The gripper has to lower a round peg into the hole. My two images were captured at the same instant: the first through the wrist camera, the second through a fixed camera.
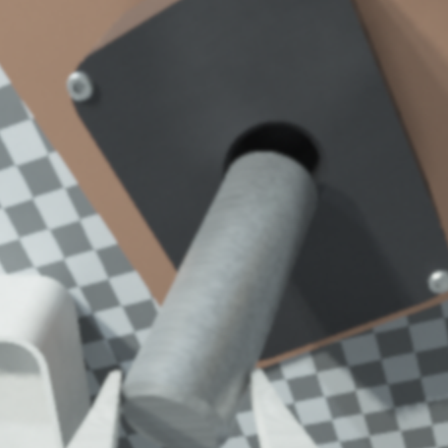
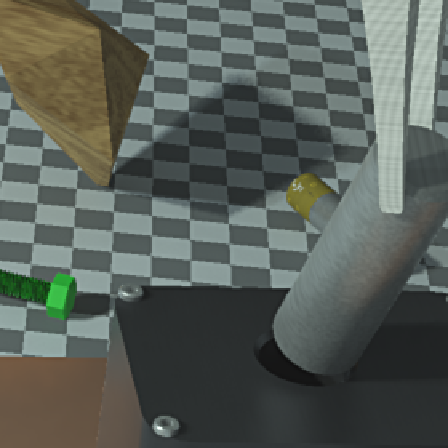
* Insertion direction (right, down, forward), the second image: [-0.07, 0.87, 0.49]
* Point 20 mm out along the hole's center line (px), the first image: (272, 204)
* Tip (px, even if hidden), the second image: (314, 341)
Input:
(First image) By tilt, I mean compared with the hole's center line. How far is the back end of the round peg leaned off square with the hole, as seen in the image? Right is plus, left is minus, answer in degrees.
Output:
-13°
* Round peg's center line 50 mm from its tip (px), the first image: (214, 323)
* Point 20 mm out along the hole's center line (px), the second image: (316, 295)
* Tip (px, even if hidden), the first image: (273, 187)
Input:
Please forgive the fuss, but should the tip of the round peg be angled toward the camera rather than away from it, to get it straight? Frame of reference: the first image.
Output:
No
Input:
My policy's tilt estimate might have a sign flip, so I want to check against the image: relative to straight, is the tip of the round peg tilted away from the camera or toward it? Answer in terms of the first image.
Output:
The tip is tilted toward the camera.
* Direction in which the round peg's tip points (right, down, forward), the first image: [0.34, -0.77, 0.54]
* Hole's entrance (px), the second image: (305, 355)
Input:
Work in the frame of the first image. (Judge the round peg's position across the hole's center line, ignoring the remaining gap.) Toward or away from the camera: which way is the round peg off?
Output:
Away from the camera
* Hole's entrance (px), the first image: (274, 173)
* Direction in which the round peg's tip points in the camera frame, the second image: [-0.23, 0.64, 0.74]
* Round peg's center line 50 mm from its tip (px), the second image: (380, 230)
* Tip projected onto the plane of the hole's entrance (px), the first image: (273, 179)
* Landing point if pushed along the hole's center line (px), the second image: (311, 357)
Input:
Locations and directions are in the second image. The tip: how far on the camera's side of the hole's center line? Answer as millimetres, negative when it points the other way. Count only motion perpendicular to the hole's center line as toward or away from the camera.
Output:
0.5
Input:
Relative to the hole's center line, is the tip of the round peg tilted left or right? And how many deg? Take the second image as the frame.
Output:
Left, 13°
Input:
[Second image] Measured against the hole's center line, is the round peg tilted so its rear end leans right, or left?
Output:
Right
